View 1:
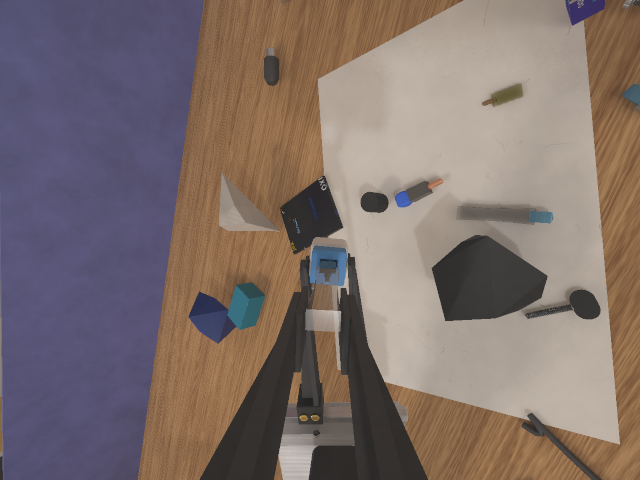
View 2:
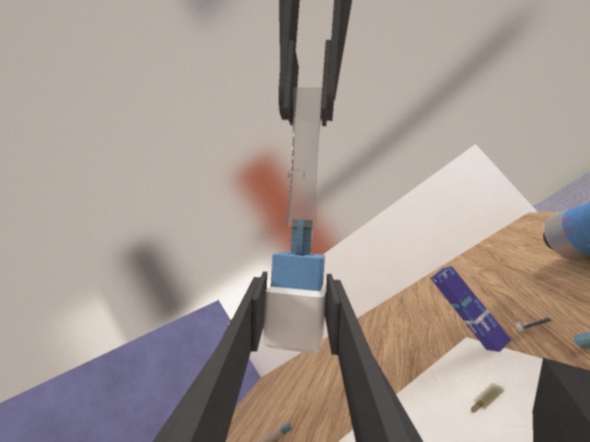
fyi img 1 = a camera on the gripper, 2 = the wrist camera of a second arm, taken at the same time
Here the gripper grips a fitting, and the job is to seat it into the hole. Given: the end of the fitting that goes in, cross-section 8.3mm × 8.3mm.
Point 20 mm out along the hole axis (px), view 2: (303, 205)
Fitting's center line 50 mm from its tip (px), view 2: (306, 131)
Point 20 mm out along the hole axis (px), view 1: (327, 278)
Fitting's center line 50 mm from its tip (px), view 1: (324, 302)
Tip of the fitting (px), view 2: (300, 254)
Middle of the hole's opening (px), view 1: (328, 268)
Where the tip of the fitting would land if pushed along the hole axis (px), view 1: (328, 268)
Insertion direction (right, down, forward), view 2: [-0.07, 1.00, -0.04]
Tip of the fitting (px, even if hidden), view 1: (328, 268)
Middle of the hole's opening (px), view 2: (300, 254)
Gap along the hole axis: 0.2 mm
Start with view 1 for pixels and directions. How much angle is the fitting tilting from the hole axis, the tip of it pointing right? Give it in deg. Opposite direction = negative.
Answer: 1
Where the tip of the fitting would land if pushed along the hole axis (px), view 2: (300, 254)
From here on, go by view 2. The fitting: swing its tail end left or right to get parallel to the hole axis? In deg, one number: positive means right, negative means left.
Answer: 1
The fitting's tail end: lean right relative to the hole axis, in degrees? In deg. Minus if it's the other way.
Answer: -1
